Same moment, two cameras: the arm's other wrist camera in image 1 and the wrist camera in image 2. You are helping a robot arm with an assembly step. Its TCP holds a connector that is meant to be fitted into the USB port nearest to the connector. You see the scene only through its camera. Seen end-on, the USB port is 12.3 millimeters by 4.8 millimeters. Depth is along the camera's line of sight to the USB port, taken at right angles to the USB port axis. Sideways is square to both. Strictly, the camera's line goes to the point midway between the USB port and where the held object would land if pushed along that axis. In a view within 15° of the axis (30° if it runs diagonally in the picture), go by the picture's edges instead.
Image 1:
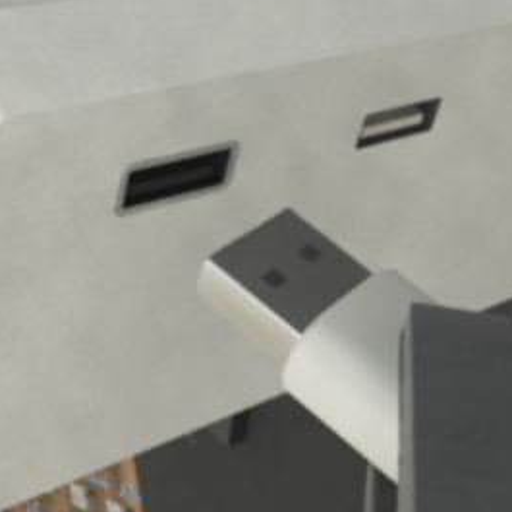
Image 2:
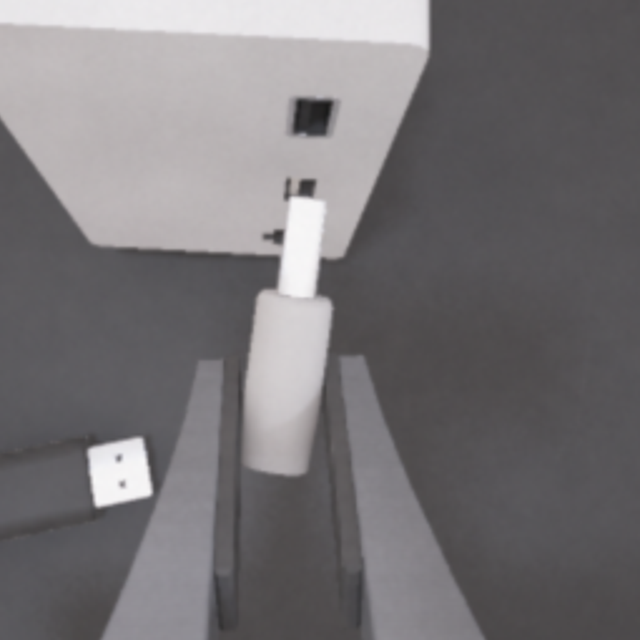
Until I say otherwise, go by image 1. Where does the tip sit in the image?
(242, 246)

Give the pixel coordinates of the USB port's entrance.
(178, 177)

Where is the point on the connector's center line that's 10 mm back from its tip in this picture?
(320, 310)

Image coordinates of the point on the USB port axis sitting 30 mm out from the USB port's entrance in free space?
(362, 376)

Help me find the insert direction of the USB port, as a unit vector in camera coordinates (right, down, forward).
[-0.63, -0.55, 0.54]

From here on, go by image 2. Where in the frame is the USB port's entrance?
(311, 118)

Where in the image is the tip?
(308, 201)

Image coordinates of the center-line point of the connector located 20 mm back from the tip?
(287, 359)

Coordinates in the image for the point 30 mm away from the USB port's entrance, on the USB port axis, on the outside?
(303, 348)

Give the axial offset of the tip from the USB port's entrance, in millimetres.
11.4 mm

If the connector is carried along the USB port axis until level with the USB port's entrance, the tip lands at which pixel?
(311, 118)

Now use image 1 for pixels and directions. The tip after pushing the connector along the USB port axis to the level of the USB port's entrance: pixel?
(178, 177)

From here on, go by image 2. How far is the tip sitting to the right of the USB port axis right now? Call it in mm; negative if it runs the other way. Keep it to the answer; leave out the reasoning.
0.0

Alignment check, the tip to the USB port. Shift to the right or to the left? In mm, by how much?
0.0 mm

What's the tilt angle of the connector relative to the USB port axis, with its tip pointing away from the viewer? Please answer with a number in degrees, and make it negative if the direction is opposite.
-14

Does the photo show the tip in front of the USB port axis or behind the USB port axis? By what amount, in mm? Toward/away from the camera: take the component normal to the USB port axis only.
0.0 mm

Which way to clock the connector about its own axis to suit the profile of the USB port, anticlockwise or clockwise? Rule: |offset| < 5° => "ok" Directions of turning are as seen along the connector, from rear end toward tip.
ok

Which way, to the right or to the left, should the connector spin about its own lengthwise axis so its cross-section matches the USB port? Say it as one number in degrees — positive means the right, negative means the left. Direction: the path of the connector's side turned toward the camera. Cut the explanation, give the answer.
+2

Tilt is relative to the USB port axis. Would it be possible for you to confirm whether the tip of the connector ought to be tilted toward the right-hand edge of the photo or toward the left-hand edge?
It ought to be tilted toward the left-hand edge.

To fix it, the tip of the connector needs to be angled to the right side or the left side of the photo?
It needs to be angled to the left side.

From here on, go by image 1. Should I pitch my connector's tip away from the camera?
Yes.

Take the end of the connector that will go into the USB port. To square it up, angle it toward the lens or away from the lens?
Away from the lens
